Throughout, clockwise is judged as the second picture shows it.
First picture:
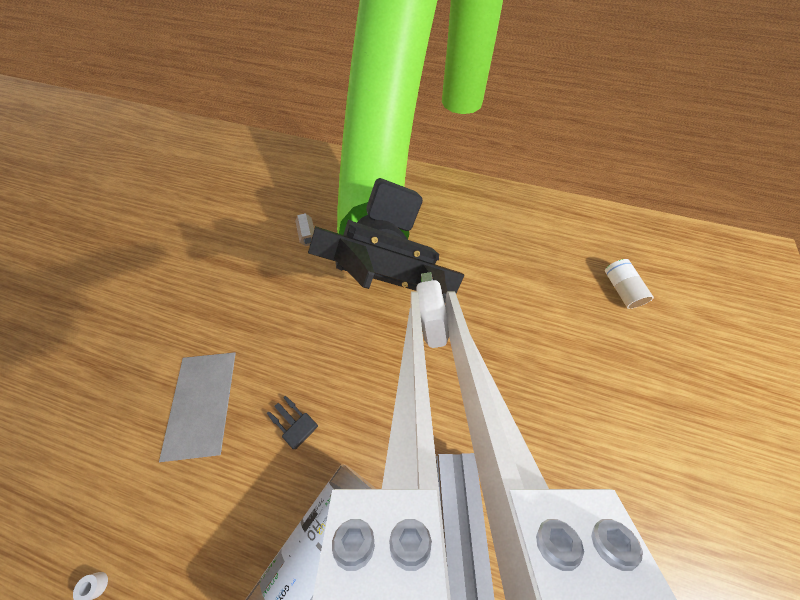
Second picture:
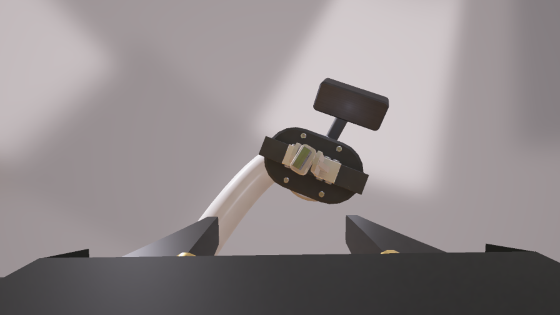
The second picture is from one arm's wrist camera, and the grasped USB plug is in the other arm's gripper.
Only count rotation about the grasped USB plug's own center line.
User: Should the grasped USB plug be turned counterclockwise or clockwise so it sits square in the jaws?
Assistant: counterclockwise
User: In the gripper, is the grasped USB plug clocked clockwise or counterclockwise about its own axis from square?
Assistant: clockwise
